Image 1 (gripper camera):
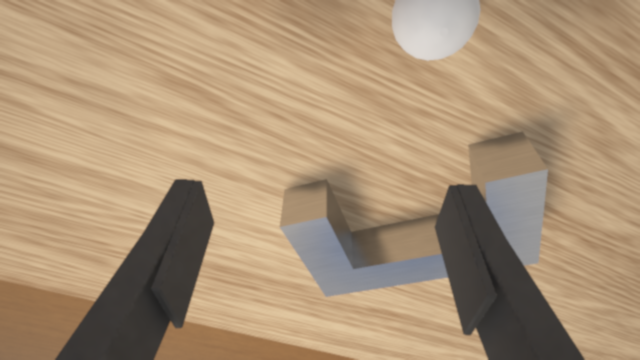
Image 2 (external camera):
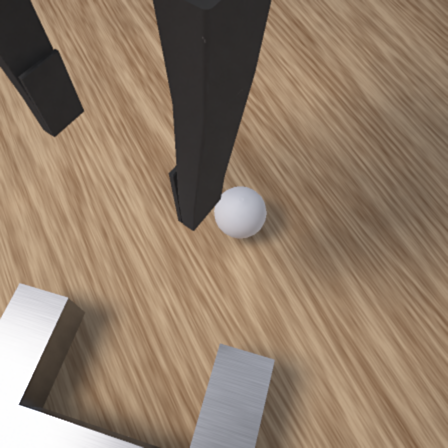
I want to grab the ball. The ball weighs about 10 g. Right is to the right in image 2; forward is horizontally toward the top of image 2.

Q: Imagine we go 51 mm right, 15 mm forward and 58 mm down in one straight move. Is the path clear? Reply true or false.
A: true
